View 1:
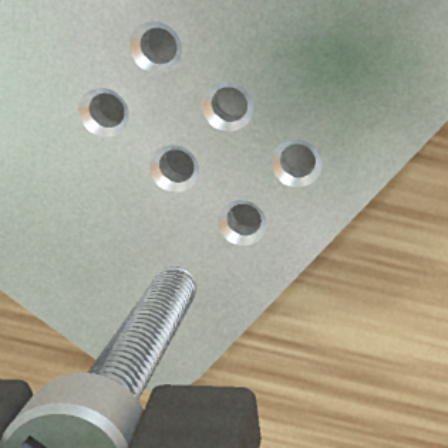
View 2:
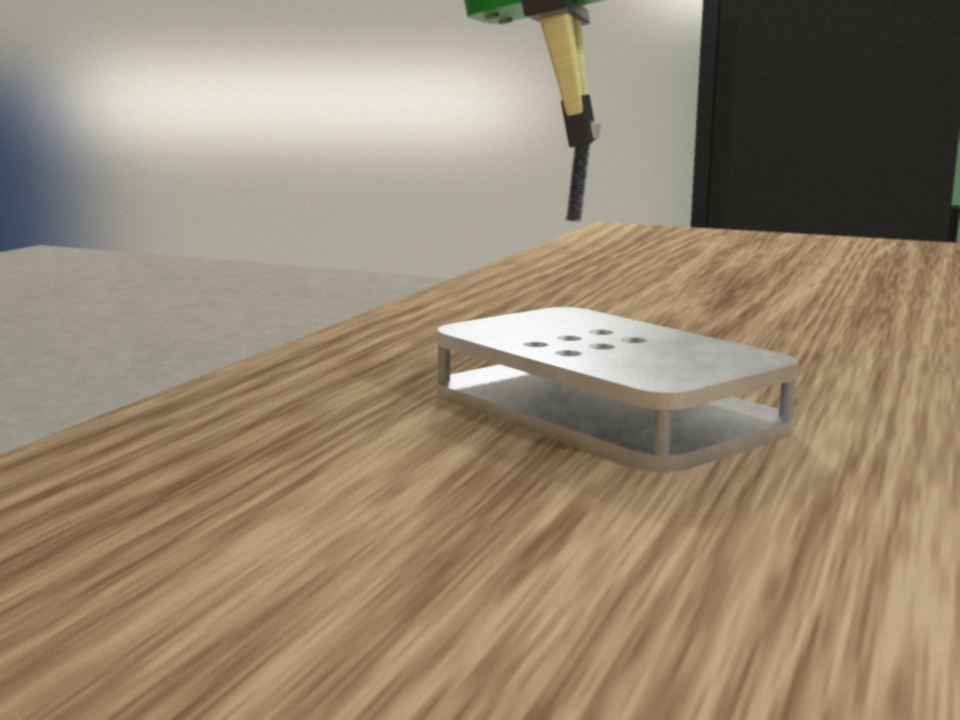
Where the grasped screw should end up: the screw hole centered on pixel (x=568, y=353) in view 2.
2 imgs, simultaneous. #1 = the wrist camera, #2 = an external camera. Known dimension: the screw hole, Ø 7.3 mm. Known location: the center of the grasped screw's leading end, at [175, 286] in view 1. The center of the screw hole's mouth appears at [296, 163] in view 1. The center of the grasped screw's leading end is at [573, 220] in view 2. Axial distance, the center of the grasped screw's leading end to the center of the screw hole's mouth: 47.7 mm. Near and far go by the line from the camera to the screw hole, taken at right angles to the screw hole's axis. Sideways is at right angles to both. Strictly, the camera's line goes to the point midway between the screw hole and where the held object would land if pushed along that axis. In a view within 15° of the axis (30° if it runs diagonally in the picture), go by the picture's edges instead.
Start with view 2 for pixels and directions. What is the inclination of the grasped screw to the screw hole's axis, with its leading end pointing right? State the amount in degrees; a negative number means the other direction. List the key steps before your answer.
Leading end at [573, 220]
20 mm back along its center line: [579, 165]
If it were straight, that would be at [575, 164]
The difference has a component of 4.9 px right
At about 2.8 px/mm, that's 4.9 / 2.8 = 1.8 mm
Its rear end leans asin(1.8 / 20) = 5° that way, so its leading end points left
Answer: -5

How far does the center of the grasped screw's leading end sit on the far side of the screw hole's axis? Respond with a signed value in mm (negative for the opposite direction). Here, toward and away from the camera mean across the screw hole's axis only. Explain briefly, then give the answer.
View 2: leading end at [573, 220], screw hole at [568, 353]
View 1: leading end at [175, 286], screw hole at [296, 163]
Let g be the gap along the axis, d the offset away from view 2's camera, and s the offset to the right in view 2
s ≈ 0.5 mm
In view 2 it looks 48.4 mm out along the axis: 0.97 g + 0.24 d = 48.4
In view 1 it looks -7.6 mm across the axis (right is positive): -0.87 d - 0.5 s = -7.6
Solving: g = 47.8 mm, d = 8.4 mm
Answer: 8.4

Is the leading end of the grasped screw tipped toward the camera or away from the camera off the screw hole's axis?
Away

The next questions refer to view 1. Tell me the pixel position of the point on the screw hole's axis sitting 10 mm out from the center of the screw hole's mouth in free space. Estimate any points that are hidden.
[287, 182]

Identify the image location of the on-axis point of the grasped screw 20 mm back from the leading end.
[125, 367]

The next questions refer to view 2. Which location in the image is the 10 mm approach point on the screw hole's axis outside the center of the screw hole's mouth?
[569, 326]

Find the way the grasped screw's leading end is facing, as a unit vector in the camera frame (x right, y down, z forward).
[-0.09, 0.94, 0.32]

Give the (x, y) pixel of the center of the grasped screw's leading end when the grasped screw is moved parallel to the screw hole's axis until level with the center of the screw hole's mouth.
[569, 348]

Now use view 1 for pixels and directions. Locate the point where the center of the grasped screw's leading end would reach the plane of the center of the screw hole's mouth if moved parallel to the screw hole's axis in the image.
[254, 163]

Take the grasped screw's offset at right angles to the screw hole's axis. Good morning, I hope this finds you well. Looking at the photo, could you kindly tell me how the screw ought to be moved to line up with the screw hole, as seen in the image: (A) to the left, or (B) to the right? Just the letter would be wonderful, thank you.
B

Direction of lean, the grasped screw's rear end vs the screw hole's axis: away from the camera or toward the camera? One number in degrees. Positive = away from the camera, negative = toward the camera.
-6

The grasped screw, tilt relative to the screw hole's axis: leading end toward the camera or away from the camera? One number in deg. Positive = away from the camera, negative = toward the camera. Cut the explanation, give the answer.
6
